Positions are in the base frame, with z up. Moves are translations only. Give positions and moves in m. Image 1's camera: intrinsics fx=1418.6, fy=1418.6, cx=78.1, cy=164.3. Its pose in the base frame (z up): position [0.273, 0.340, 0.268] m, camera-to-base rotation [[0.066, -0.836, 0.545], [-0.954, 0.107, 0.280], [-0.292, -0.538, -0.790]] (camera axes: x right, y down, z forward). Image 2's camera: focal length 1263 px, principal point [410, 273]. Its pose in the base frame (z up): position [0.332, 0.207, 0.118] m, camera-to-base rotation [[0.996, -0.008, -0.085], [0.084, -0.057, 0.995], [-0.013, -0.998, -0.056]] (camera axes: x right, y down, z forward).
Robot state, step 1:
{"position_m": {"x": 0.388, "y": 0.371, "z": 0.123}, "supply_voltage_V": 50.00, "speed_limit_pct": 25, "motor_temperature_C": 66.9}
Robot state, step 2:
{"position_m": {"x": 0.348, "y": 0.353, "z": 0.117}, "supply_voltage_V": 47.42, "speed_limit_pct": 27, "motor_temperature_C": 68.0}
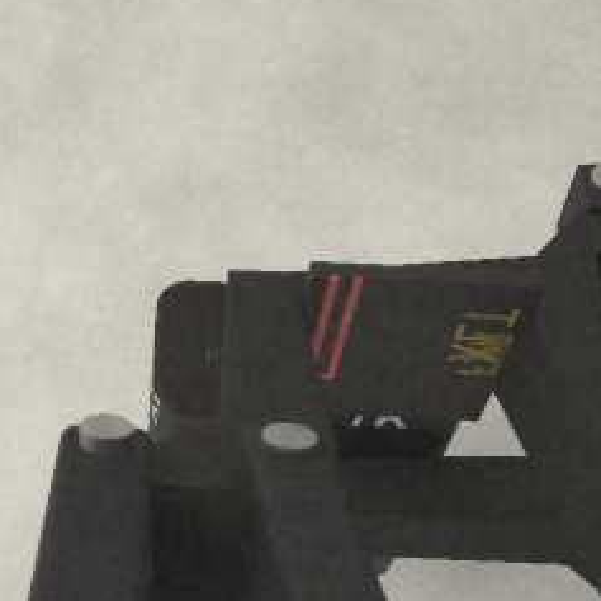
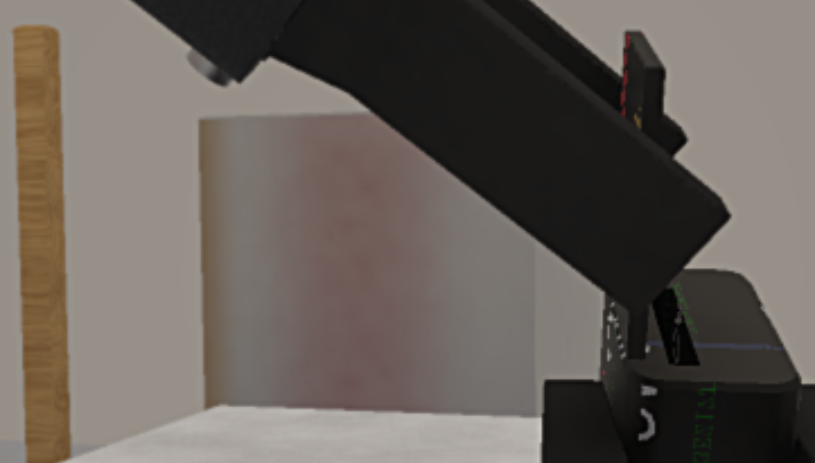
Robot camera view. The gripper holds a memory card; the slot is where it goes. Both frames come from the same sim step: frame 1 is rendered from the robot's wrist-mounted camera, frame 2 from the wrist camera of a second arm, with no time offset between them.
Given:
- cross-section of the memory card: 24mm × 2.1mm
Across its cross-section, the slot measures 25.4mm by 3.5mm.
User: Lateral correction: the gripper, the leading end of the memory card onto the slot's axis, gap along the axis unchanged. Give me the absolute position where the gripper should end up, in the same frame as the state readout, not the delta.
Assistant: {"x": 0.354, "y": 0.359, "z": 0.118}
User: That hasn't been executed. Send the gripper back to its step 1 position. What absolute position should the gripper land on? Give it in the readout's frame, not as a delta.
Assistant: {"x": 0.388, "y": 0.371, "z": 0.123}
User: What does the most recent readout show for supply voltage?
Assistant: 47.42 V
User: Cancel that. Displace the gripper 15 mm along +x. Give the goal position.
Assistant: {"x": 0.363, "y": 0.353, "z": 0.117}
